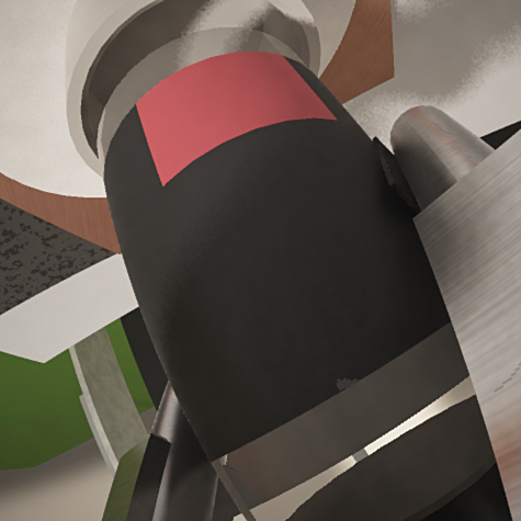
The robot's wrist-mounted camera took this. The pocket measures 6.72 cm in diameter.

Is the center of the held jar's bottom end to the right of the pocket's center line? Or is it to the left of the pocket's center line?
left
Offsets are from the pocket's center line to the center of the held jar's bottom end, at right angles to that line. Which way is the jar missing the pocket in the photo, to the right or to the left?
It's missing it to the left.
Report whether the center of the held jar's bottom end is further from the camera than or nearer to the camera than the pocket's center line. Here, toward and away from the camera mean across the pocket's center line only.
further
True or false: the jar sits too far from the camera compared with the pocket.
True
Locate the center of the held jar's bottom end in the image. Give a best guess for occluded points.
[206, 125]
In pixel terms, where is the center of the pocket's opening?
[202, 98]
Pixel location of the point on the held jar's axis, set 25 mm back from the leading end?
[239, 189]
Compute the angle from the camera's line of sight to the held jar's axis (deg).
44
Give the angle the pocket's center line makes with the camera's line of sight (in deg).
40
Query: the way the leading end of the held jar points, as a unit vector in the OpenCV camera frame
[-0.52, -0.80, 0.28]
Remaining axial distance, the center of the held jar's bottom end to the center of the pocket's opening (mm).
10.4 mm
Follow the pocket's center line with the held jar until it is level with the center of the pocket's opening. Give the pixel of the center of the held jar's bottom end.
[196, 104]
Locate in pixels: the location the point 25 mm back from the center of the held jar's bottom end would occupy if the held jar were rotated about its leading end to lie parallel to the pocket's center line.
[239, 189]
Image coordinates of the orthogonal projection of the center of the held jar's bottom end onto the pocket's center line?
[213, 118]
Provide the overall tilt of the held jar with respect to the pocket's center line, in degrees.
0
